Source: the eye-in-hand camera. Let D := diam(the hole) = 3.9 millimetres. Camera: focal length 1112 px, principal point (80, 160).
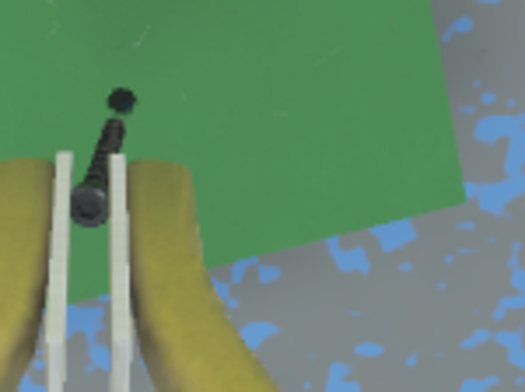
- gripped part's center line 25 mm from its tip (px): (90, 204)
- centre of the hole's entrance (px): (121, 102)
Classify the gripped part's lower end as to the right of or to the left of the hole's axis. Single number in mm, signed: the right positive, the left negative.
-1.0
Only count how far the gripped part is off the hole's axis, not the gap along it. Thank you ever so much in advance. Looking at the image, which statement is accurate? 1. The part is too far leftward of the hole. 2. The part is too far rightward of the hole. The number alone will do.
1
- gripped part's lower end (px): (115, 127)
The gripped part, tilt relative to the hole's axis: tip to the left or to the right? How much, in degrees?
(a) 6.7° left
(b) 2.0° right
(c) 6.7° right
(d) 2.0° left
c
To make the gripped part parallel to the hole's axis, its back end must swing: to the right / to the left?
right
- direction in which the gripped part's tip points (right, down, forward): [0.13, -0.35, 0.93]
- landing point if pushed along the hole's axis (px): (114, 107)
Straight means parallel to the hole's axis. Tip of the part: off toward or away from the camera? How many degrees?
Away, 2.1°
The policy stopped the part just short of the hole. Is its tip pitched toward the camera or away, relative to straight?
Its tip is pitched away from the camera.
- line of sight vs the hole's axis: 19.7°
